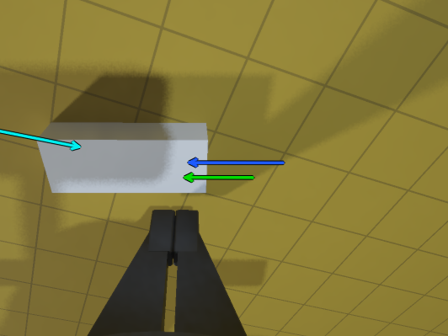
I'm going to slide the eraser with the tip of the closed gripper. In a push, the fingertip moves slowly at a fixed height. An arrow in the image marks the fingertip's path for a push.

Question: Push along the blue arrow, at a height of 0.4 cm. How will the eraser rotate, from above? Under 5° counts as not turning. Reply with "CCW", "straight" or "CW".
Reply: straight
